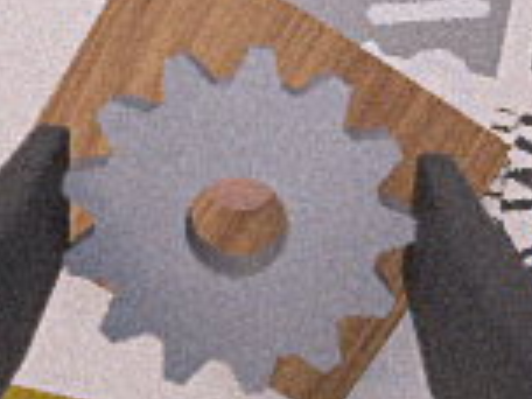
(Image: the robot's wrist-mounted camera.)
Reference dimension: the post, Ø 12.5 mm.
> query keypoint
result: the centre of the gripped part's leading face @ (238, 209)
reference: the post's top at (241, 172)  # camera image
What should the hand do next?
It's lined up and straight, so push it straight on.
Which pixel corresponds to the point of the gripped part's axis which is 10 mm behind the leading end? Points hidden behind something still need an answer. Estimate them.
(236, 226)
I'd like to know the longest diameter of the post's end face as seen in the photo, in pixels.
77 px
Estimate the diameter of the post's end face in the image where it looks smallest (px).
75 px
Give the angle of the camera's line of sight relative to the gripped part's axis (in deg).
12 deg
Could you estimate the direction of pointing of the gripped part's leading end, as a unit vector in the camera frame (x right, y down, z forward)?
[0.04, -0.15, 0.99]
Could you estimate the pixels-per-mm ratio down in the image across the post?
6.1
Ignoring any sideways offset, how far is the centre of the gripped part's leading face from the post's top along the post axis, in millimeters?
Hard to tell when looking along the axis: probably 26 to 43 mm. A look from the side would help.
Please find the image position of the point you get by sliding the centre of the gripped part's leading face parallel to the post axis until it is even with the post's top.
(241, 172)
